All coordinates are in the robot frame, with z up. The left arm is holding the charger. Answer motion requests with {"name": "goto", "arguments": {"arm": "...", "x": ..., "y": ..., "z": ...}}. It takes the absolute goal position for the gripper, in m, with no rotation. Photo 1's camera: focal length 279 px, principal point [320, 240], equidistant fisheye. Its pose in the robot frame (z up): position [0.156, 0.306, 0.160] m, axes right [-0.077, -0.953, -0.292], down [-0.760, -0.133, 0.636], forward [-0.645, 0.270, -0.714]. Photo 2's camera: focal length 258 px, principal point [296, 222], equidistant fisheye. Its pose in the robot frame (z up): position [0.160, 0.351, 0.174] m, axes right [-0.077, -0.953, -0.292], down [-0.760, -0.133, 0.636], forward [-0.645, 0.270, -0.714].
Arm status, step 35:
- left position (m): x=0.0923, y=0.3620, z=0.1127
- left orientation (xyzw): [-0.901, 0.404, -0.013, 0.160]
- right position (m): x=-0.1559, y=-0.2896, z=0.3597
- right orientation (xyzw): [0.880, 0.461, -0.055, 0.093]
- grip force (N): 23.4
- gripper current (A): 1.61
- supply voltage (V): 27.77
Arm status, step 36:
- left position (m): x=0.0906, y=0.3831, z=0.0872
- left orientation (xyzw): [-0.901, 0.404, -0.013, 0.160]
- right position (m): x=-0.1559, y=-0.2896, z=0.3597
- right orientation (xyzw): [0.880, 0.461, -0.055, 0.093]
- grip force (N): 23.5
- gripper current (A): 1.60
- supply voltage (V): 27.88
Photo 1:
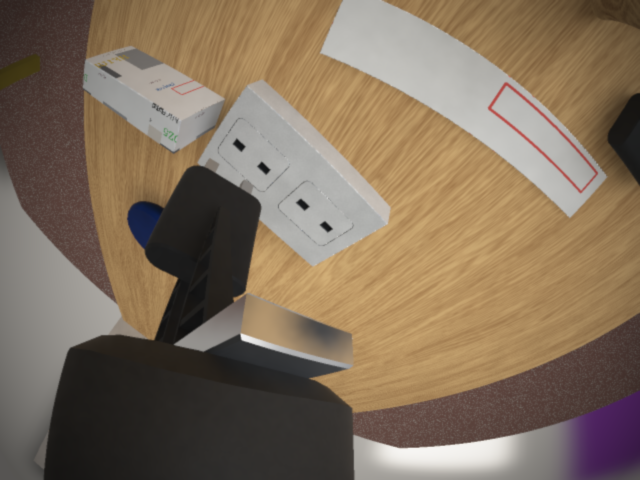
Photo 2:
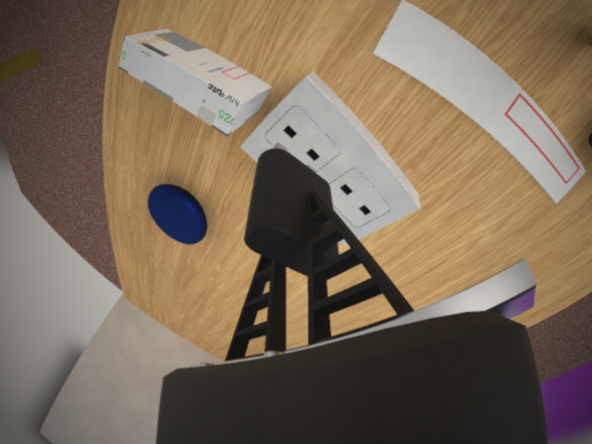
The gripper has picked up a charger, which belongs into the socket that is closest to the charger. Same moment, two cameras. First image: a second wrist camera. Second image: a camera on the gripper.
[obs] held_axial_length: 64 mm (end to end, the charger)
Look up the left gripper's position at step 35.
x=0.0923, y=0.3620, z=0.1127
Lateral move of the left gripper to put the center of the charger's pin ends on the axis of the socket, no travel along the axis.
{"name": "goto", "arguments": {"arm": "left", "x": 0.0856, "y": 0.3891, "z": 0.0872}}
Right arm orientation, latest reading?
[0.880, 0.461, -0.055, 0.093]
